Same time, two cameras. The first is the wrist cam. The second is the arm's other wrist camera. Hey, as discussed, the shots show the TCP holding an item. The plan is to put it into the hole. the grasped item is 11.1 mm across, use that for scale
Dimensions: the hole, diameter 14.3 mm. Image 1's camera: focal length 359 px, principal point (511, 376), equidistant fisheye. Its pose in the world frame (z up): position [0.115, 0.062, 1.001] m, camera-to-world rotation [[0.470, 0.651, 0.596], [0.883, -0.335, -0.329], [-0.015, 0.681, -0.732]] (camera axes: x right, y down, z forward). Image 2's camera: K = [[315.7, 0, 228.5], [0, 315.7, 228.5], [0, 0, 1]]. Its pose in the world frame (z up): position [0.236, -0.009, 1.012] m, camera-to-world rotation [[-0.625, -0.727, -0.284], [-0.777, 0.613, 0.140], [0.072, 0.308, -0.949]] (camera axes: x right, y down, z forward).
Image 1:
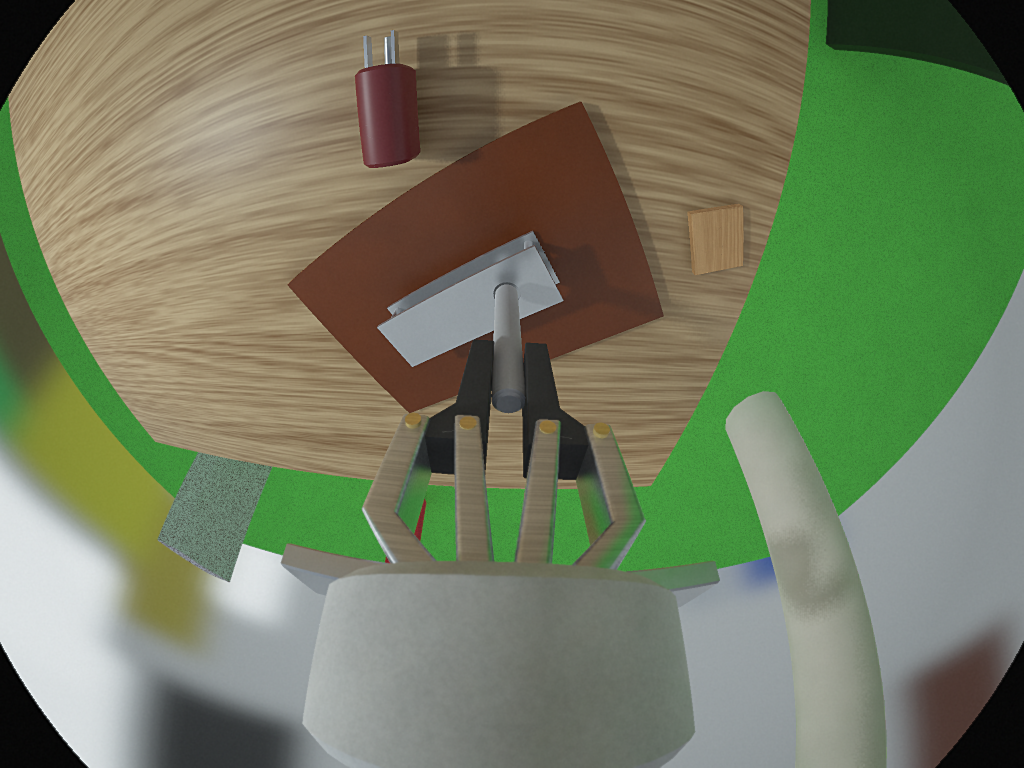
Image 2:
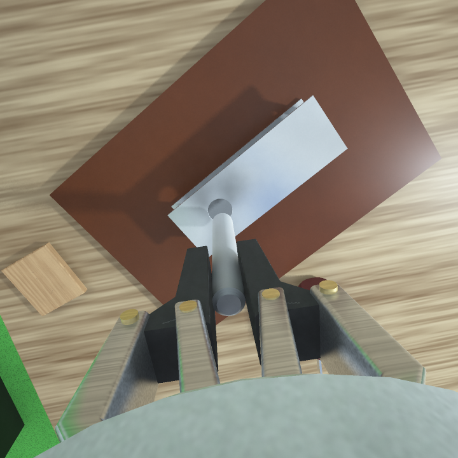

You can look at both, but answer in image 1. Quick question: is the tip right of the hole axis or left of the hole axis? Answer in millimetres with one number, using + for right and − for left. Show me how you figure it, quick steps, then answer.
Tip at (506, 293), hole at (506, 294)
Gap along the axis ≈ 6.8 mm
Pushed straight in, it lands at (506, 286)
Its miss has a component of 0.5 px left
Scale that way ≈ 1.94 px/mm
Offset = 0.5 / 1.94 = 0.3 mm
So: -0.3
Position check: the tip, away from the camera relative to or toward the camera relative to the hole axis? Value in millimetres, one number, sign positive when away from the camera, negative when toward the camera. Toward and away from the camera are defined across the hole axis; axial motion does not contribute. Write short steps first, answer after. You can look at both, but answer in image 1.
Image 1: tip at (506, 293), hole at (506, 294)
Image 2: tip at (222, 221), hole at (220, 210)
Let g be the gap along the axis, d the offset away from image 1's camera, and s the offset to the right in image 1
s ≈ -0.2 mm
In image 1 it looks -0.5 mm out along the axis: 0.5 g + 0.87 d = -0.5
In image 2 it looks 6.1 mm out along the axis: 0.26 g - 0.97 d - 0.03 s = 6.1
Solving: g = 6.8 mm, d = -4.5 mm
So: -4.5
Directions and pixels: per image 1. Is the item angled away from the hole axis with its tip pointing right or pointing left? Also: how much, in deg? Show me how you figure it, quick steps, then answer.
Tip at (506, 293)
50 mm back along its center line: (507, 351)
If it were straight, that would be at (503, 357)
The difference has a component of 4.3 px right
At about 2.6 px/mm, that's 4.3 / 2.6 = 1.7 mm
Its tail end leans asin(1.7 / 50) = 2° that way, so its tip points left
So: Left, 2°
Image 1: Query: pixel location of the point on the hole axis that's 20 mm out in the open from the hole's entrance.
(505, 315)
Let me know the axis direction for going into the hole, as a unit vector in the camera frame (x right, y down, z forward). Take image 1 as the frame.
[0.01, -0.68, 0.73]
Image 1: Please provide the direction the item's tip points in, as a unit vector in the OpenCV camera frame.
[-0.02, -0.64, 0.77]
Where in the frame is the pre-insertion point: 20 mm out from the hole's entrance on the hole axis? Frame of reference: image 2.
(222, 220)
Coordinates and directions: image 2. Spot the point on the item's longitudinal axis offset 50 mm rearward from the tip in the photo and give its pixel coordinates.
(225, 263)
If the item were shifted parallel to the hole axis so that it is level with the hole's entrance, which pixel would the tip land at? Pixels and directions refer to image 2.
(221, 218)
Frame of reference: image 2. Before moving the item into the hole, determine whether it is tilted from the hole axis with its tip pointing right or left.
Right
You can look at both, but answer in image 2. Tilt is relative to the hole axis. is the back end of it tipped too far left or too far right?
left
